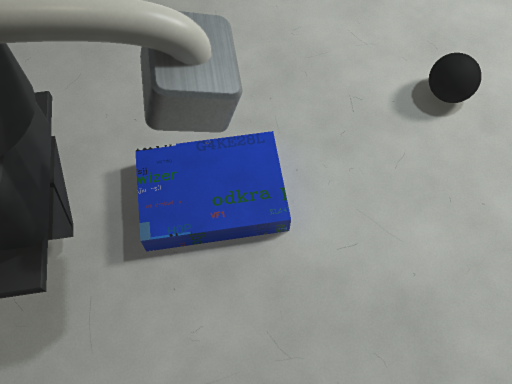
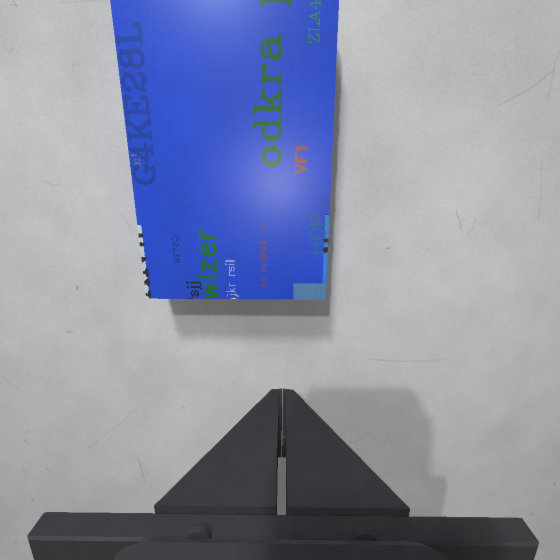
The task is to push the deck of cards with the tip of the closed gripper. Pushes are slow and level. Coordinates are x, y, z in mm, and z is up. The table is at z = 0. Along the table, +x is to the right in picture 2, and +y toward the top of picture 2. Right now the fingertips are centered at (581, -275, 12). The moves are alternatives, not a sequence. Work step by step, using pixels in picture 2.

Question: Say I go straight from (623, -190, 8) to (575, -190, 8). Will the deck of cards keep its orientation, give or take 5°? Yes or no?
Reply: Center of mass: (234, 166)
Path: (411, 167) to (264, 167)
The line of the push goes through the center of mass.
That leaves almost no lever to turn it.
Answer: Yes

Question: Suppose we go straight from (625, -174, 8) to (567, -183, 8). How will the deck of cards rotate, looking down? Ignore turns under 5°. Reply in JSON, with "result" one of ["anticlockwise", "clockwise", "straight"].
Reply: Center of mass: (234, 166)
Path: (423, 111) to (239, 145)
Looking along the push, its line passes 6 mm right of the center of mass.
Pushing on the right turns it counterclockwise.
Answer: {"result": "anticlockwise"}

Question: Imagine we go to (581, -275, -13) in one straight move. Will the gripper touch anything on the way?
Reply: Path of the gripper's tip: (282, 396) to (282, 363)
Height above the table: 12 mm to -13 mm
After 12 mm, a finger hits the table at (283, 371).
Answer: Yes

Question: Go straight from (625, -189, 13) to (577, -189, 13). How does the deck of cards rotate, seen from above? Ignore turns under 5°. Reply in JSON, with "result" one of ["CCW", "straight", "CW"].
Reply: Center of mass: (234, 166)
Path: (423, 163) to (270, 163)
Looking along the push, its line passes 1 mm right of the center of mass.
That leaves almost no lever to turn it.
Answer: {"result": "straight"}

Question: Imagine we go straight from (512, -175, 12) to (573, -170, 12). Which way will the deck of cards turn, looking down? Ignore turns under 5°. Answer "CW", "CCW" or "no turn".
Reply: Center of mass: (234, 166)
Path: (54, 115) to (256, 96)
Looking along the push, its line passes 19 mm left of the center of mass.
Pushing on the left turns it clockwise.
Answer: CW
